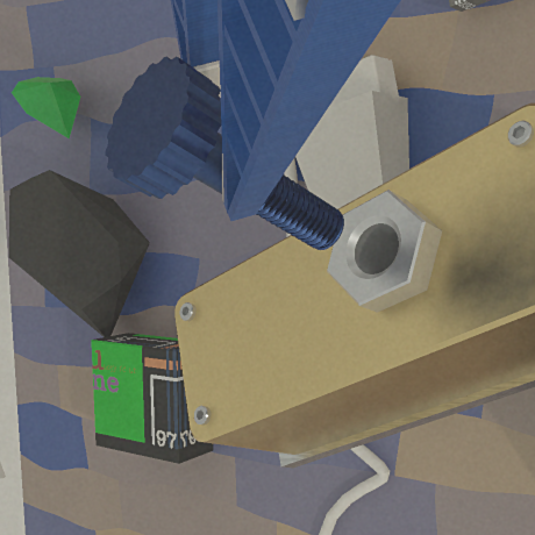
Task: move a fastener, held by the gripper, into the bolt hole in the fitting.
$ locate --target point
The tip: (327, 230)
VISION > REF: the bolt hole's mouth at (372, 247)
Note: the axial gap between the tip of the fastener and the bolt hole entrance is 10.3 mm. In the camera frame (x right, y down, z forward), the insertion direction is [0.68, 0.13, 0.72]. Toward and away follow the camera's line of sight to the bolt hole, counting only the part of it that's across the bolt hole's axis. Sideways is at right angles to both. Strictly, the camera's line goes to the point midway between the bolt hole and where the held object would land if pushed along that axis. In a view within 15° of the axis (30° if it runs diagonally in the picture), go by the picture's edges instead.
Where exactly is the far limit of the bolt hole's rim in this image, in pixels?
(354, 238)

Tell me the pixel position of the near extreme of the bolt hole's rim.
(391, 256)

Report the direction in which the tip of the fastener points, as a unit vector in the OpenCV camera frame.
[0.72, 0.27, 0.64]

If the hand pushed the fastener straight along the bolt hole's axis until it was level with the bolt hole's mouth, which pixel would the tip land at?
(360, 245)

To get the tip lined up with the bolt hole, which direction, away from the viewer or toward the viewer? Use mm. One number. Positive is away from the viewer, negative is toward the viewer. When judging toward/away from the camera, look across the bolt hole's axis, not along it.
-3

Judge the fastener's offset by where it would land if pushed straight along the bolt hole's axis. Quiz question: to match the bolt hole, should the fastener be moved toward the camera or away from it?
Toward it

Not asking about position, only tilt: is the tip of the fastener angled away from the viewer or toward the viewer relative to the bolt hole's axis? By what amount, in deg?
8° toward

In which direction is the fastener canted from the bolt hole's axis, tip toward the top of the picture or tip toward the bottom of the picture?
down
